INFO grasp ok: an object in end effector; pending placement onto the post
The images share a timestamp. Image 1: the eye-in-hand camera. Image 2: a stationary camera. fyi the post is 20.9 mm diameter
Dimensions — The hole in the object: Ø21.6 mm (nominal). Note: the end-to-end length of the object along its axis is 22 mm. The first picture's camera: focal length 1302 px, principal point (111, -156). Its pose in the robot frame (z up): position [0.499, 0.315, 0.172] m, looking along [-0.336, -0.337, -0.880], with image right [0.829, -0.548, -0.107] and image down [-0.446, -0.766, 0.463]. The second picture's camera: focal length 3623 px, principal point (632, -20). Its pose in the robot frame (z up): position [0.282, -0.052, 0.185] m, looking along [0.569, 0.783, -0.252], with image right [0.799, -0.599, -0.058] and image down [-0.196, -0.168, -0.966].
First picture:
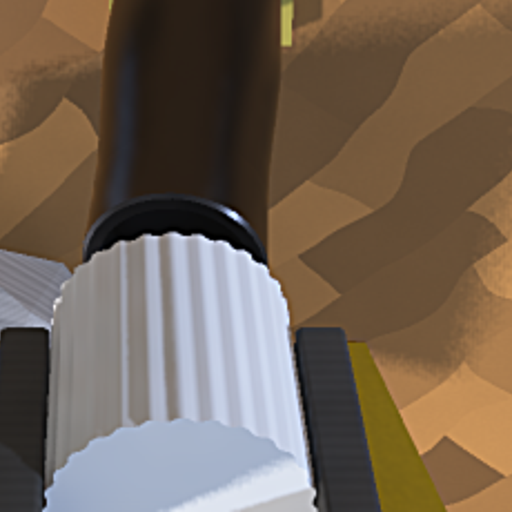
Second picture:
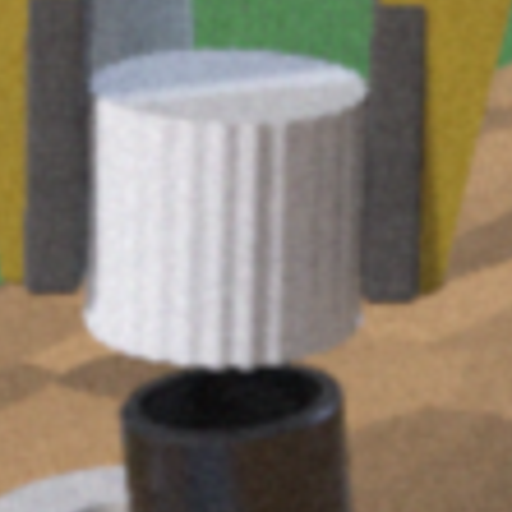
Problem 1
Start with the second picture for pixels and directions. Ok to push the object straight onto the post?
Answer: Not yet. Tilt the object's rear end 6.2° to the left, pivoting on its leading end. Then slide it straight on.
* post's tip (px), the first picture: (174, 266)
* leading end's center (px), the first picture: (169, 321)
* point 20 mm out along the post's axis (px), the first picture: (161, 419)
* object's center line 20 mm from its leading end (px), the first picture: (178, 489)
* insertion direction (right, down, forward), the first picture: [0.11, -0.46, 0.88]
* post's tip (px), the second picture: (230, 397)
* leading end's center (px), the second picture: (223, 319)
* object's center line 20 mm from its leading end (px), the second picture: (228, 110)
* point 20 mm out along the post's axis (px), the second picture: (212, 191)
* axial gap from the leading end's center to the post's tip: 7.7 mm
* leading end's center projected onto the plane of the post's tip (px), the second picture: (231, 397)
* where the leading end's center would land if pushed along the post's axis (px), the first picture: (174, 267)
